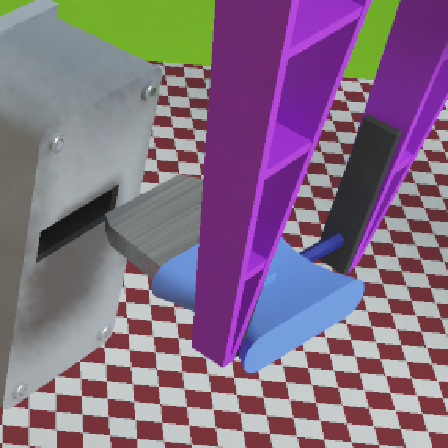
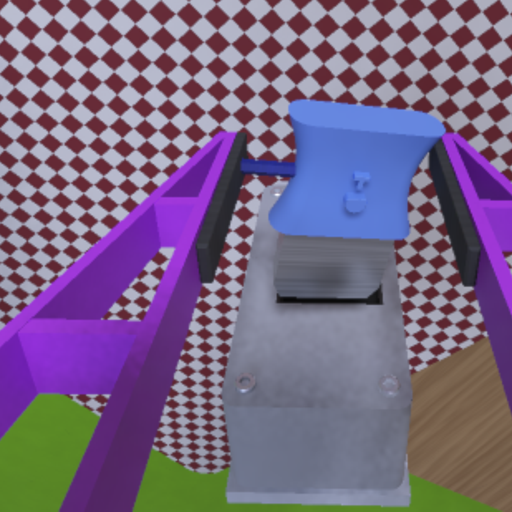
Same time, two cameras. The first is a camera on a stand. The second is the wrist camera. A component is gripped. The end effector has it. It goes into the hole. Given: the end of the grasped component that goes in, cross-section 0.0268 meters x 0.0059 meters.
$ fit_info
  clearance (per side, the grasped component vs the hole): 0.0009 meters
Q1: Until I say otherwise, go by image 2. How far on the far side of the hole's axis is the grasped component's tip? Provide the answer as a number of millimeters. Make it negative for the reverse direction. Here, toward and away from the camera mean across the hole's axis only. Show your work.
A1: Image 2: tip at (322, 289), hole at (329, 290)
Image 1: tip at (142, 201), hole at (78, 223)
Let g be the gap along the axis, d the offset away from image 2's camera, and s the offset to the right in image 2
s ≈ -2.0 mm
In image 2 it looks 0.2 mm out along the axis: 0.69 g + 0.73 d + 0.01 s = 0.2
In image 1 it looks -11.9 mm across the axis (down is positive): 0.74 d + 0.67 s = -11.9
Solving: g = 15.4 mm, d = -14.3 mm
Answer: -14.3
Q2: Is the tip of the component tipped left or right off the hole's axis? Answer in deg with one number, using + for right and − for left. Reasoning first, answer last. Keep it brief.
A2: Tip at (322, 289)
50 mm back along its center line: (367, 123)
If it were straight, that would be at (320, 118)
The difference has a component of 46.8 px right
At about 4.72 px/mm, that's 46.8 / 4.72 = 9.9 mm
Its rear end leans asin(9.9 / 50) = 11° that way, so its tip points left
Answer: -11
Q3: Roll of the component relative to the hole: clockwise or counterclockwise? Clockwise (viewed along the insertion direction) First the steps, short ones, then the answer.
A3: Across its tip, its midline runs from (279, 288) to (364, 290)
Matched to the hole, that would run from (279, 283) to (365, 296)
So it's rolled about 10° counterclockwise
Answer: counterclockwise
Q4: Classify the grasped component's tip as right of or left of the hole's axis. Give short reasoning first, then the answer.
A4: Tip at (322, 289), hole at (329, 290)
Gap along the axis ≈ 15.4 mm
Pushed straight in, it lands at (322, 331)
Its miss has a component of 7.1 px left
Scale that way ≈ 3.57 px/mm
Offset = 7.1 / 3.57 = 2.0 mm
Answer: left
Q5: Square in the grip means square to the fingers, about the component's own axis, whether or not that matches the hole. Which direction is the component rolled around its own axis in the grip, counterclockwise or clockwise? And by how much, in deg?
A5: counterclockwise, 10°
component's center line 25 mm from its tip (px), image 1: (217, 259)
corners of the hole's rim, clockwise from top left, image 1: (42, 233), (116, 188), (112, 213), (38, 258)
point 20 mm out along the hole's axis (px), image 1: (144, 261)
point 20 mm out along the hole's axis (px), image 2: (329, 238)
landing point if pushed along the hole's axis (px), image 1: (90, 173)
